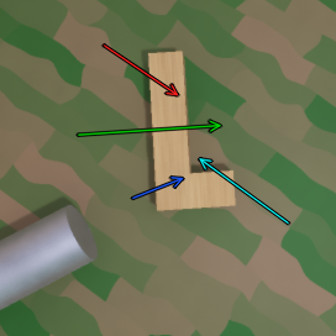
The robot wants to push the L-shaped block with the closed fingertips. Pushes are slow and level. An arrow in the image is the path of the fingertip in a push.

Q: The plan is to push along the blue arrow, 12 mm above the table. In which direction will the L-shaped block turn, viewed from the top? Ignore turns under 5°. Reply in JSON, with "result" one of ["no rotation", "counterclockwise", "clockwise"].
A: {"result": "counterclockwise"}

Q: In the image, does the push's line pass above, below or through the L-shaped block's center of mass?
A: Below it

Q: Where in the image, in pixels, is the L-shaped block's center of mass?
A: (180, 143)

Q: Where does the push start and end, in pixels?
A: From (132, 198) to (182, 178)
